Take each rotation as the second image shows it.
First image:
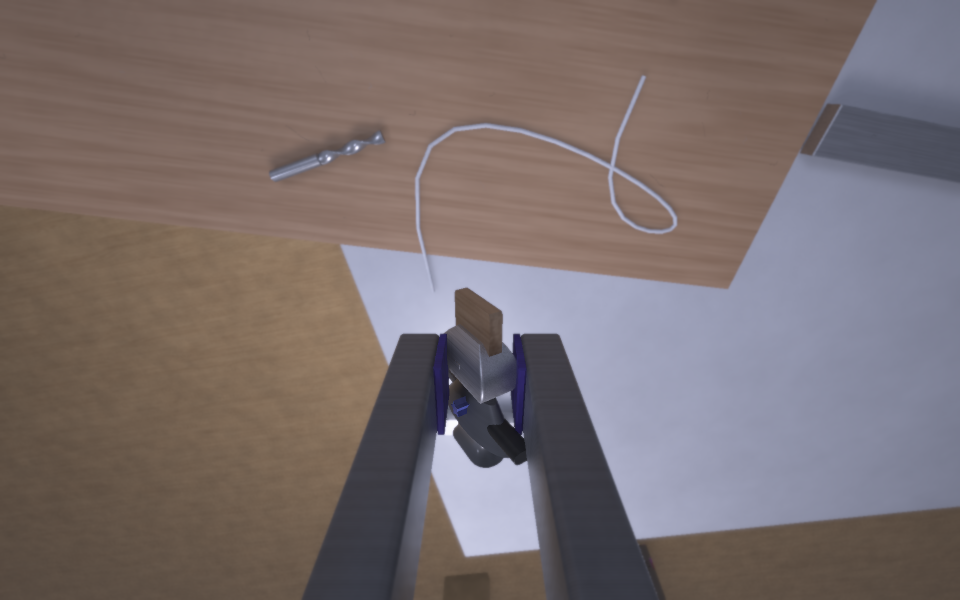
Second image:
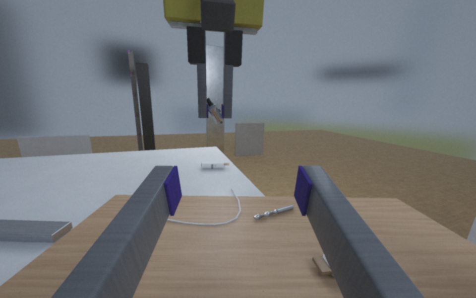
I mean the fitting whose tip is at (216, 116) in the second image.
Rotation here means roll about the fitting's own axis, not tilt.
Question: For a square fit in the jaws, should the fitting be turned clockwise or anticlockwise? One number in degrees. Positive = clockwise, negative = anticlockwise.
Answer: 31
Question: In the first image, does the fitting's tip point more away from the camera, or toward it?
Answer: Toward
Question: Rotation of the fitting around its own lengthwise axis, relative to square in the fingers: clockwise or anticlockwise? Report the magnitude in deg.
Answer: 31° anticlockwise
